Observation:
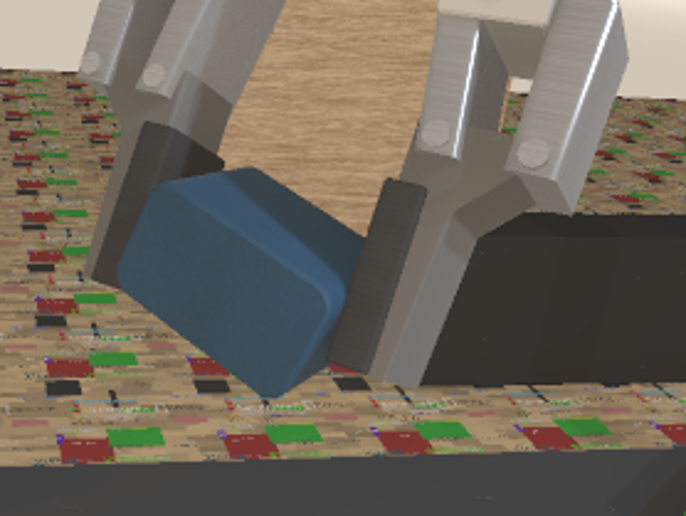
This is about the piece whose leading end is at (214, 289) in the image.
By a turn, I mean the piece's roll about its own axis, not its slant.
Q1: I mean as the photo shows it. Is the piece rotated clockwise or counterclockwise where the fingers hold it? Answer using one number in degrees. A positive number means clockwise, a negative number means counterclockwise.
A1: 18.1
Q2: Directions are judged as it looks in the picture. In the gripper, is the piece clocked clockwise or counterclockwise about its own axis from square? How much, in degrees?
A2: 18.1° clockwise
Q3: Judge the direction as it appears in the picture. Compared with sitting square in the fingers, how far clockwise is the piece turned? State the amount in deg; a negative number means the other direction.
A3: 18.1
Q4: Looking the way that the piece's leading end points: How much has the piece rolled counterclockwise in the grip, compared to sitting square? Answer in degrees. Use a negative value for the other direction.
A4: 18.1
